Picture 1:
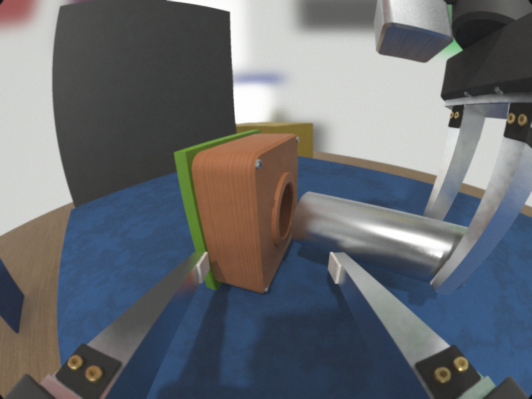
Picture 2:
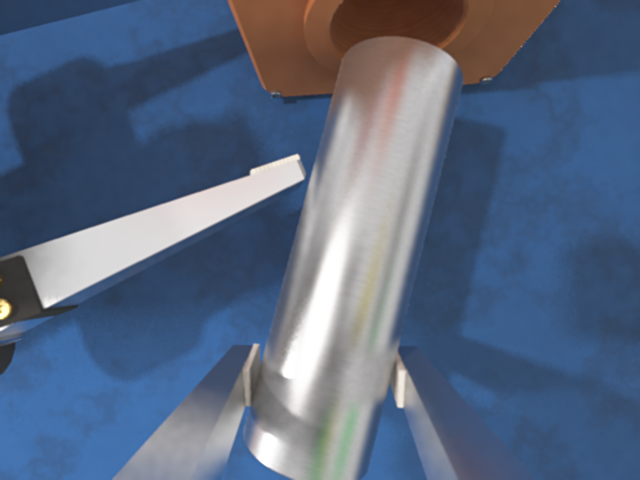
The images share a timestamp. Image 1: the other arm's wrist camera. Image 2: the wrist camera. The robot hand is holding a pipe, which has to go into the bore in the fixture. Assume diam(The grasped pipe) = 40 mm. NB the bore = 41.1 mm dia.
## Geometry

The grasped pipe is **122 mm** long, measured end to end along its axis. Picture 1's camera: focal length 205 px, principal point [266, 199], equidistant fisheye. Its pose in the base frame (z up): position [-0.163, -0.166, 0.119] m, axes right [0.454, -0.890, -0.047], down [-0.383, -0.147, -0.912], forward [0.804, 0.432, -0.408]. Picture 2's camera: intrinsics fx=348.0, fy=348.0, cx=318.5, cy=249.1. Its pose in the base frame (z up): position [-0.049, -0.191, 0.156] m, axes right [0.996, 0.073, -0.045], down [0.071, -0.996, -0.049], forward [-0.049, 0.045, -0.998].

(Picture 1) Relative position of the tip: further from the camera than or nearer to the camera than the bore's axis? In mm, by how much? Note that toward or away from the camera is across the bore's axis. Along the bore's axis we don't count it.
further, 4 mm
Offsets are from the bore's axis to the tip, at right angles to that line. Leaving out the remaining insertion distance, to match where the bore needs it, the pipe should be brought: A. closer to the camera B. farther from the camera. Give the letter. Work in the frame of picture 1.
A
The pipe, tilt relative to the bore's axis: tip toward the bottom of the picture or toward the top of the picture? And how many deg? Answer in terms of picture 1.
up, 7.3 degrees
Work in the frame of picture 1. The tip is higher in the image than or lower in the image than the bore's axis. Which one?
lower
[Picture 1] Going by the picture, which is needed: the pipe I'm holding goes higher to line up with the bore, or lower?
higher
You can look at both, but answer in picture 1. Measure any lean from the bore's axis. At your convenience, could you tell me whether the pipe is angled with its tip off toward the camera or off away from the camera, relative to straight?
Away
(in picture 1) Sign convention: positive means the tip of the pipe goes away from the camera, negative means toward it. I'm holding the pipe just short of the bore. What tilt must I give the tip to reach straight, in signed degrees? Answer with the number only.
-15.7
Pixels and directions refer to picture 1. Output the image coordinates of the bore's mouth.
[287, 210]
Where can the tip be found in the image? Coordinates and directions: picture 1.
[304, 217]
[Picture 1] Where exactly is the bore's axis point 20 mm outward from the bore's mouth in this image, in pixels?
[313, 213]
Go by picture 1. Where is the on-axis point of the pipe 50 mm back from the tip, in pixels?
[369, 234]
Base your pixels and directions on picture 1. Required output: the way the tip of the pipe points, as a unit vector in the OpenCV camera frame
[-0.79, -0.20, 0.58]
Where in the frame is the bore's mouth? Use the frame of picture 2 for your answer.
[394, 30]
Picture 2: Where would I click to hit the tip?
[399, 79]
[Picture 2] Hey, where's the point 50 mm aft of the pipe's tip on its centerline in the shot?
[362, 224]
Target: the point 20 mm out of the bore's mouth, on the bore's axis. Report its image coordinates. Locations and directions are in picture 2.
[397, 91]
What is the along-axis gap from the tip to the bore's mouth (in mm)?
13 mm
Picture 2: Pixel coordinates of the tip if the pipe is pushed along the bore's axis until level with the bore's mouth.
[397, 40]
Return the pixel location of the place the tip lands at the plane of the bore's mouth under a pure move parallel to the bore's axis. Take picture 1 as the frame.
[288, 215]
